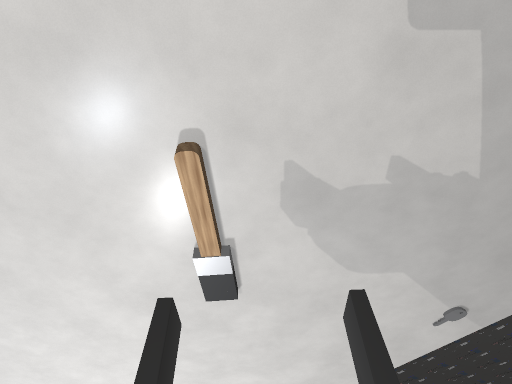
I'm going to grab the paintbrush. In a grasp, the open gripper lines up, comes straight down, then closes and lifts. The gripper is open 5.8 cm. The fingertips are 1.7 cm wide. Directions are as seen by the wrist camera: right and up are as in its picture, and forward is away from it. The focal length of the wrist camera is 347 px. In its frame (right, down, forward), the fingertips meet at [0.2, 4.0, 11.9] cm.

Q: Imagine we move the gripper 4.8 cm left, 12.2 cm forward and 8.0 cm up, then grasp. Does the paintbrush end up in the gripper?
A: No

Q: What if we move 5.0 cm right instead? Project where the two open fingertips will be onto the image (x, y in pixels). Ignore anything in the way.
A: [322, 311] and [490, 304]

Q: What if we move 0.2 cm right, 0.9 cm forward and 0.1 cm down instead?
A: [187, 307] and [344, 300]

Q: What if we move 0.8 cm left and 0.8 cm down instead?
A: [153, 335] and [321, 327]

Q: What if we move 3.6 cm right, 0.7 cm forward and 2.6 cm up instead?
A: [280, 233] and [438, 226]

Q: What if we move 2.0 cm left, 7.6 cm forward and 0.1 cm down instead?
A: [173, 267] and [276, 263]

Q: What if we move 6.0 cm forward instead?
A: [203, 271] and [315, 266]

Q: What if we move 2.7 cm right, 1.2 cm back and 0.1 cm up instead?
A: [255, 323] and [442, 315]

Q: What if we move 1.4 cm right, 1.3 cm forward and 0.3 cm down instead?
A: [223, 307] and [374, 300]
